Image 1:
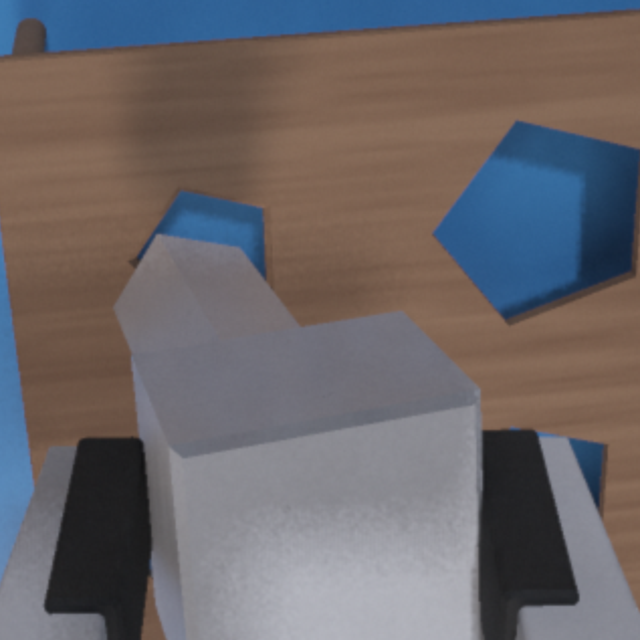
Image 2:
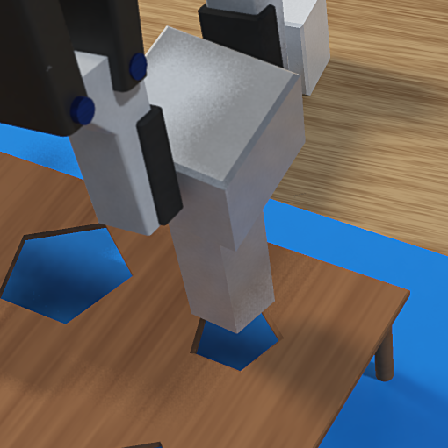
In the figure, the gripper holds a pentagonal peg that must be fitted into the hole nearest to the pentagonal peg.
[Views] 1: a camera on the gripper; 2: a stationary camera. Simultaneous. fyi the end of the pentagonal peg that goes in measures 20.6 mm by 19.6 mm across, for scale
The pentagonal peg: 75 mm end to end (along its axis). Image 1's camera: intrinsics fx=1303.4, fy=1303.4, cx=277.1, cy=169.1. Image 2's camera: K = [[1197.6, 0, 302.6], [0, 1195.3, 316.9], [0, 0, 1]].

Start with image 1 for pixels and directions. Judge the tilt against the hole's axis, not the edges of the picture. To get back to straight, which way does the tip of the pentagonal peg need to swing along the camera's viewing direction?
Toward the camera
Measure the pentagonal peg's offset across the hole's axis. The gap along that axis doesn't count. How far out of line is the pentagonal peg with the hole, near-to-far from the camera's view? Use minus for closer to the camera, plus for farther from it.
+1.9 mm
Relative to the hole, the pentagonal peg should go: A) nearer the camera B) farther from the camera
A
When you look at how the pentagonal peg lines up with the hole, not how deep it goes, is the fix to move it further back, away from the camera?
No
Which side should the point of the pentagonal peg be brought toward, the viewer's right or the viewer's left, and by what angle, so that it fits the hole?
The viewer's right, 8.6°
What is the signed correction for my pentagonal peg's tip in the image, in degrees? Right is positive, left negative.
8.6°
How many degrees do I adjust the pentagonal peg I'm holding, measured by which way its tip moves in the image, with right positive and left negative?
8.6°
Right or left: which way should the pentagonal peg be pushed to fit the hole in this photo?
It should be pushed to the right.
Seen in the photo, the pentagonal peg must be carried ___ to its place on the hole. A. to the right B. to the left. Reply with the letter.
A
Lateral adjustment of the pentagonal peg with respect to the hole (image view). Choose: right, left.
Right
